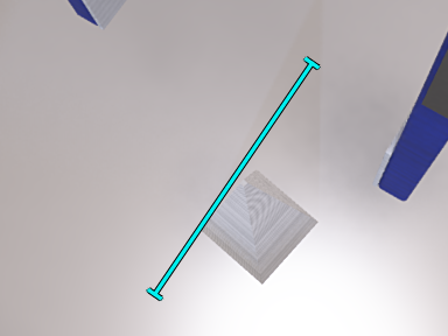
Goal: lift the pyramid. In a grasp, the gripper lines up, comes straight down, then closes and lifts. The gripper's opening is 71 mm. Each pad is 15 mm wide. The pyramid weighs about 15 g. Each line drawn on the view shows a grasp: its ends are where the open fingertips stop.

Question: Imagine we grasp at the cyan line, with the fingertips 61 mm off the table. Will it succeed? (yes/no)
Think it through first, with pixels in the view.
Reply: Open fingertips: (154, 294) and (312, 63)
Way in: clear.
Between the pads: nothing. They close 6 mm short of it.
Answer: no
